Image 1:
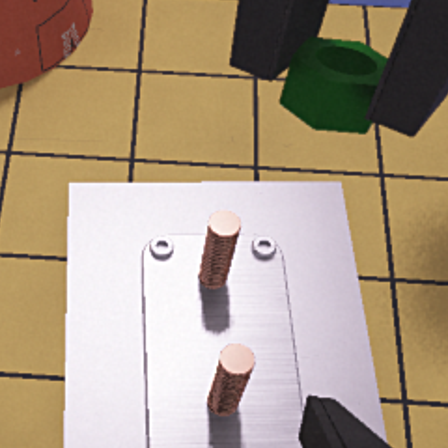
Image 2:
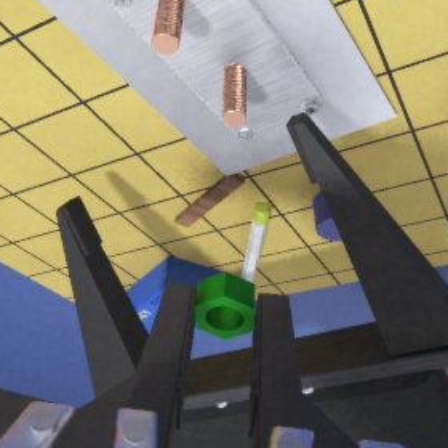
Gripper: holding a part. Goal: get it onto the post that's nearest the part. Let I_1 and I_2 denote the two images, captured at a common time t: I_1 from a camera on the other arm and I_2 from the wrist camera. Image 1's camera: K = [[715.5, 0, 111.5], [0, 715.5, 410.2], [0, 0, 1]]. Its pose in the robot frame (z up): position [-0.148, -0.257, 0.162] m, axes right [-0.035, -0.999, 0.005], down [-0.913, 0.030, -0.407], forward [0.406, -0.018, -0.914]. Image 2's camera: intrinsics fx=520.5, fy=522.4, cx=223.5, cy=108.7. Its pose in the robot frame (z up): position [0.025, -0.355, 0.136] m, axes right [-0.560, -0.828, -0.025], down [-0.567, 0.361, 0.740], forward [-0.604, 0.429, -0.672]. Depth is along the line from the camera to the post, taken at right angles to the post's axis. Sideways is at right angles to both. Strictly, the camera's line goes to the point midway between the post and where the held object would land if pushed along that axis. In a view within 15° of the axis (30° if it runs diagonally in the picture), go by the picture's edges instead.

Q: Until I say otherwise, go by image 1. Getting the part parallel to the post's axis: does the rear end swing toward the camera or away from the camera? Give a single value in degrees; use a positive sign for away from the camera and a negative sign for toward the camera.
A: -16.5
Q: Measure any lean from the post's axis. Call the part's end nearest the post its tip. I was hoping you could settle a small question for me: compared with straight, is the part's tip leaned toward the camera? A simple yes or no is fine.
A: Yes
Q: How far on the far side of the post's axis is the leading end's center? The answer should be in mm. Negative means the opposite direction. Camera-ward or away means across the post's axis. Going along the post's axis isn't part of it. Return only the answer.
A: 8.5
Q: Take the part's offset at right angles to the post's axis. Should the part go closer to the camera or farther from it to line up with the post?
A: Closer
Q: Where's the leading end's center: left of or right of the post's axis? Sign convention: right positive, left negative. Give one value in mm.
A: 0.6
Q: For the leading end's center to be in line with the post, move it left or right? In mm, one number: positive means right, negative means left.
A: -0.6
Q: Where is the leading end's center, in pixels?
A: (329, 109)
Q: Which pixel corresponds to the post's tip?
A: (237, 358)
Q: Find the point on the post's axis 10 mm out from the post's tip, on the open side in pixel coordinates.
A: (245, 334)
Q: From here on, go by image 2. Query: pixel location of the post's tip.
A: (234, 119)
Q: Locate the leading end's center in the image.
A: (227, 292)
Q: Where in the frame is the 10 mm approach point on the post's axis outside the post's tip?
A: (233, 144)
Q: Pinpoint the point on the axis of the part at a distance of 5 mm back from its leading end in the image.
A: (225, 311)
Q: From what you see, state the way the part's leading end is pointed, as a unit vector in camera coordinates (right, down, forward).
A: [0.08, -0.52, 0.85]
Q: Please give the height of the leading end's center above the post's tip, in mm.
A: 59.5 mm
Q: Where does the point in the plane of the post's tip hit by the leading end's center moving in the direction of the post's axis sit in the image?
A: (231, 100)
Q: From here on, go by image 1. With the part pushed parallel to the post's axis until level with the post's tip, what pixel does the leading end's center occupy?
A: (251, 327)
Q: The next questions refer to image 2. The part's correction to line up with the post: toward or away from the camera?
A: Away
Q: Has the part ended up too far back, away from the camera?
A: No
